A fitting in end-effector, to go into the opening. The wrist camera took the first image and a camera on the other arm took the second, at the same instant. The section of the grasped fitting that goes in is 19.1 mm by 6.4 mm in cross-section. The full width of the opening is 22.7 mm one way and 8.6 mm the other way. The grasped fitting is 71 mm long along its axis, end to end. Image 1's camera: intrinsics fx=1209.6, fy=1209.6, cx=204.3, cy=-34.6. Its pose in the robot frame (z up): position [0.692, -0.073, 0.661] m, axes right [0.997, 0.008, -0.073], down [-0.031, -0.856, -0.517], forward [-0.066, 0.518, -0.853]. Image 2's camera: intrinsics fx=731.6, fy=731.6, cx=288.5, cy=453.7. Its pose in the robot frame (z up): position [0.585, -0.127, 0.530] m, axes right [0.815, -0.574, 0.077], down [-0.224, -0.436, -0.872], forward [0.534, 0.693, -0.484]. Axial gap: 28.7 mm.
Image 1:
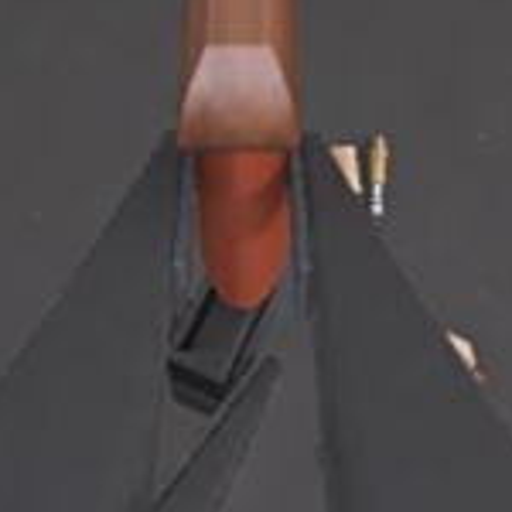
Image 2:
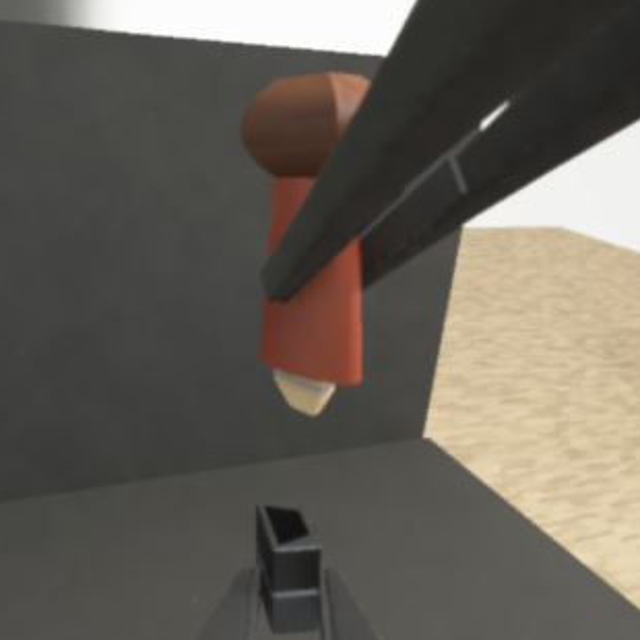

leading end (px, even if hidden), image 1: [244, 241]
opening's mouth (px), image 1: [222, 309]
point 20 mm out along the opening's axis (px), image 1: [219, 262]
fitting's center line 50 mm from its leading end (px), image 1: [241, 79]
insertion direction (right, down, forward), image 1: [0.04, 0.64, 0.77]
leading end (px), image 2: [306, 410]
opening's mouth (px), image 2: [287, 523]
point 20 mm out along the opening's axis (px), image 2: [289, 447]
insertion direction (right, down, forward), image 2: [-0.02, 0.93, 0.36]
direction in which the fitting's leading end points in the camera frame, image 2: [-0.02, 0.93, 0.36]
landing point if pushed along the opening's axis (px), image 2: [303, 519]
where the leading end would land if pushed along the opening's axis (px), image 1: [246, 310]
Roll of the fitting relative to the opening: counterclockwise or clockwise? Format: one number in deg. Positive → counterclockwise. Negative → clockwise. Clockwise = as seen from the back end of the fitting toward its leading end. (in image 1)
24
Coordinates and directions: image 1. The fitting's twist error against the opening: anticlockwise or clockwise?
The twist error is anticlockwise.
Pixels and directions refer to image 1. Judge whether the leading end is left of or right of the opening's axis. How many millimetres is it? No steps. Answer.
right, 4.6 mm
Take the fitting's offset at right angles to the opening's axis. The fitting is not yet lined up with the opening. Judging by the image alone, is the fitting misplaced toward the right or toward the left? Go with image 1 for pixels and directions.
Toward the right
